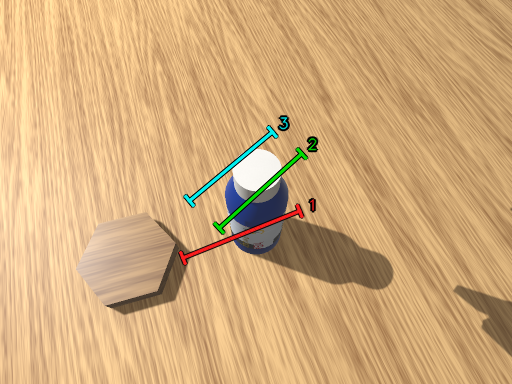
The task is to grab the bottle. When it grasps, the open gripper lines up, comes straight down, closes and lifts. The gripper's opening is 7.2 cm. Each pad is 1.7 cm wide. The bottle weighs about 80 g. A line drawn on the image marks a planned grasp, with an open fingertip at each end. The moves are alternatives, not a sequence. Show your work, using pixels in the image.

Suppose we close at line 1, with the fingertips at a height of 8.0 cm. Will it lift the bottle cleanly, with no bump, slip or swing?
Open fingertips: [182, 258] and [299, 211]
Way in: clear.
Between the pads: nothing. They close 0.3 cm to the side of it.
Answer: No.

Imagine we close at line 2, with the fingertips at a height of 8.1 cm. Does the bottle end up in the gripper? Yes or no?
Open fingertips: [219, 228] and [301, 153]
Way in: clear.
The fingers overlap it by 1.7 cm from their tips.
Width at the pads: 2.8 cm
Once gripped, the pads press on it head-on.
Weight: about 80 g
Center of mass: [256, 208], 0.5 cm horizontally from the middle of where it's gripped
The pads can hold that.
Answer: Yes
